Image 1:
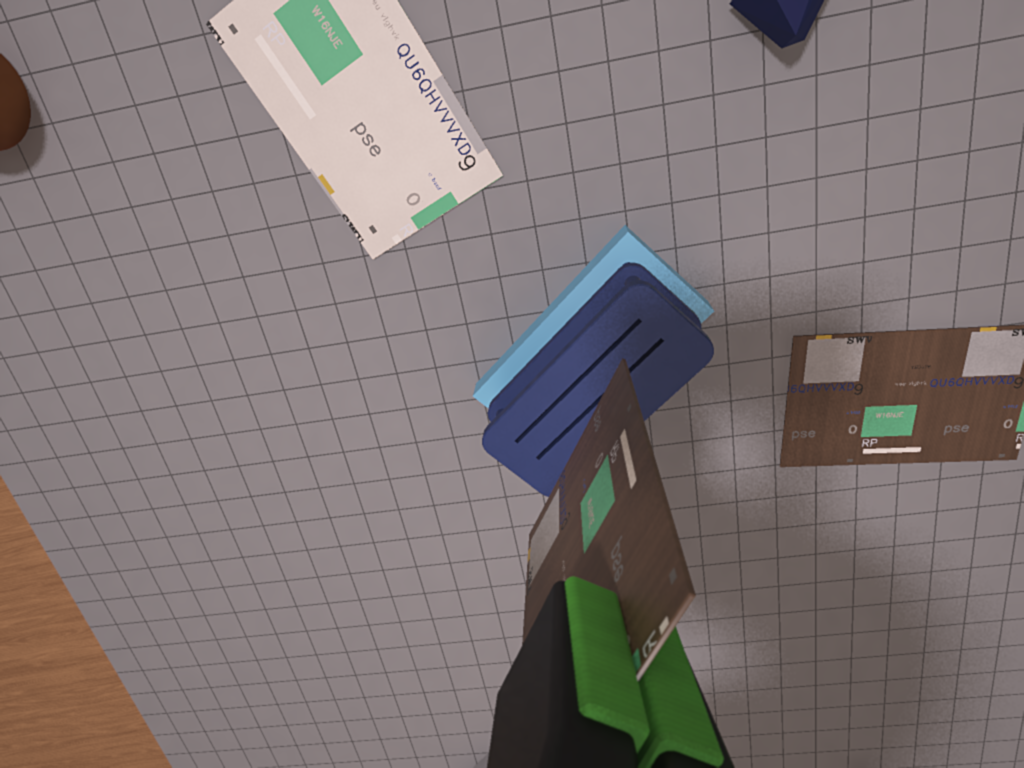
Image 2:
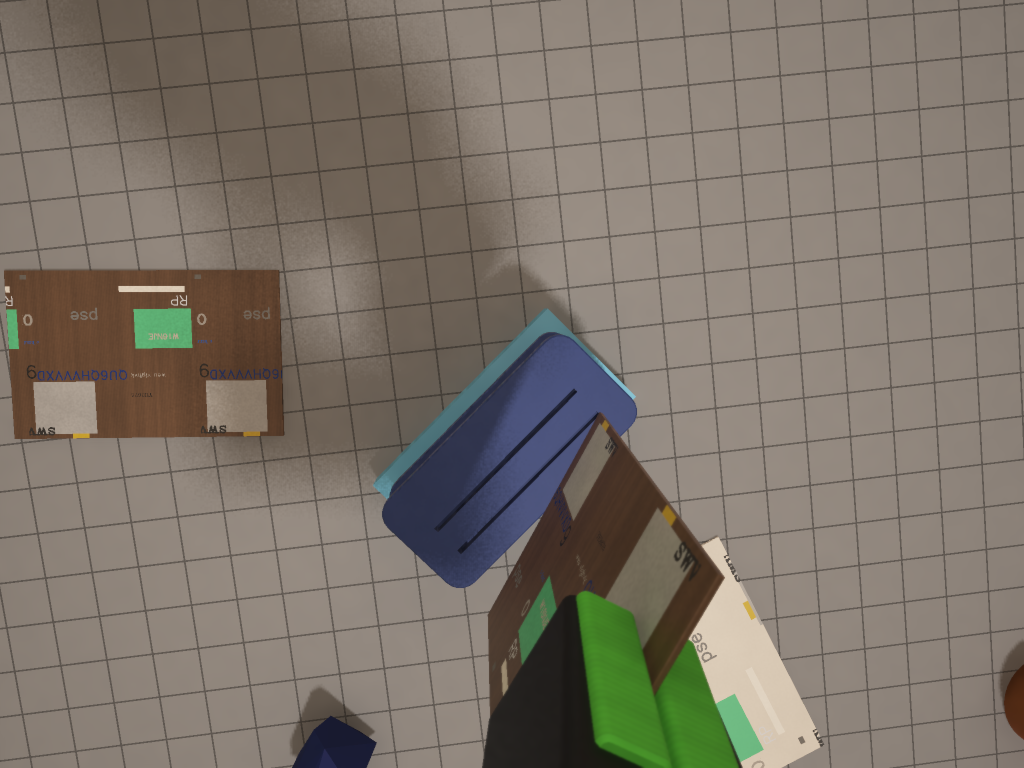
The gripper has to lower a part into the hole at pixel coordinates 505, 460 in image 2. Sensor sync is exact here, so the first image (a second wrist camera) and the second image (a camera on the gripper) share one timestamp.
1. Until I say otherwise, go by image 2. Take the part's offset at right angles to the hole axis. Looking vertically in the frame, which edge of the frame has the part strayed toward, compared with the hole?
The bottom edge
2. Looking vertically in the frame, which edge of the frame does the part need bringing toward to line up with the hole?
The top edge
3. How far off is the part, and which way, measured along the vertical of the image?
5.1 mm toward the bottom
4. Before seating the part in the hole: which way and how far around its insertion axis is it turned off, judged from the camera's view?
counterclockwise 17°
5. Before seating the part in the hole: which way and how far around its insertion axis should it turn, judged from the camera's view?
clockwise 17°
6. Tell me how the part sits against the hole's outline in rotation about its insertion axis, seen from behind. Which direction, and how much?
Counterclockwise, 17 degrees
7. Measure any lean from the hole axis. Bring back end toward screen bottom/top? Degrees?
Toward screen top, 4°
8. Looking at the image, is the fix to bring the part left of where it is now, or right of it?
The fix is to bring it left.
